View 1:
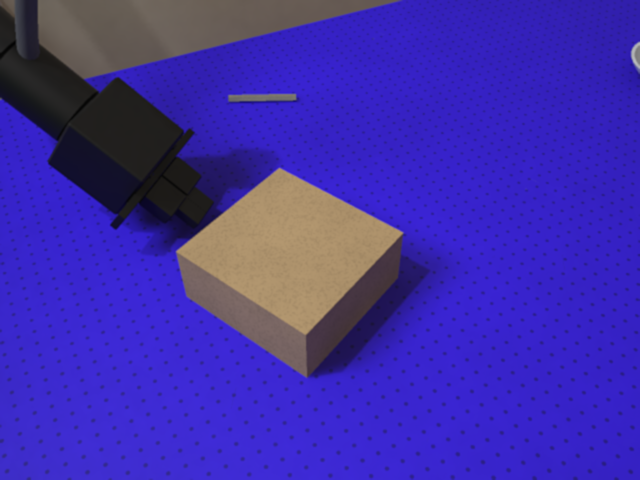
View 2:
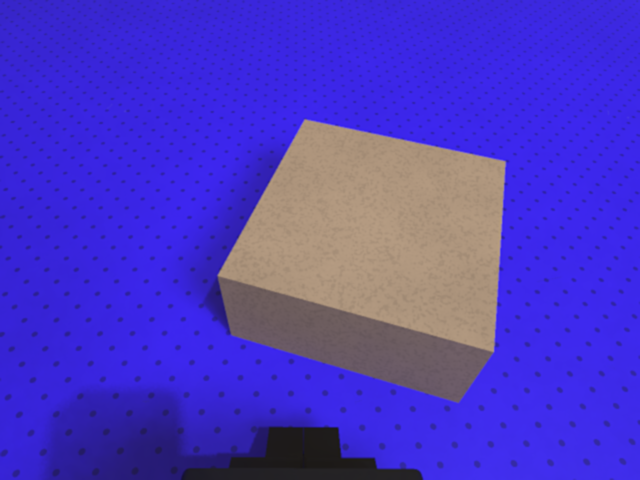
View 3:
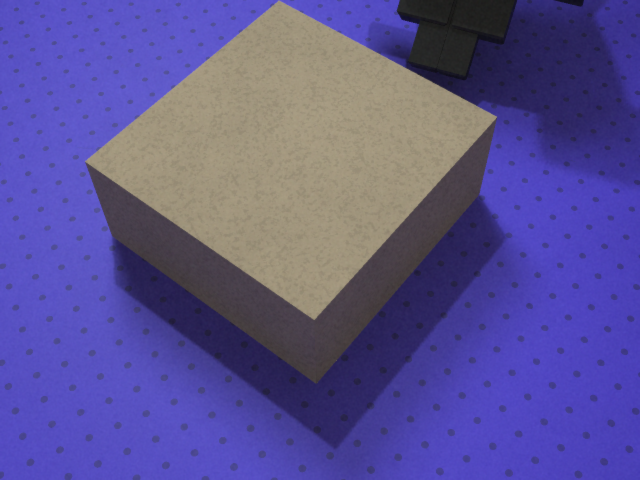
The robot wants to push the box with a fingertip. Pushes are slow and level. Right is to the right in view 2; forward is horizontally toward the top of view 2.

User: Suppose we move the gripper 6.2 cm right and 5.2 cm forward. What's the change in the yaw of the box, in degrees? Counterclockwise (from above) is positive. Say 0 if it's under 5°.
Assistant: 26
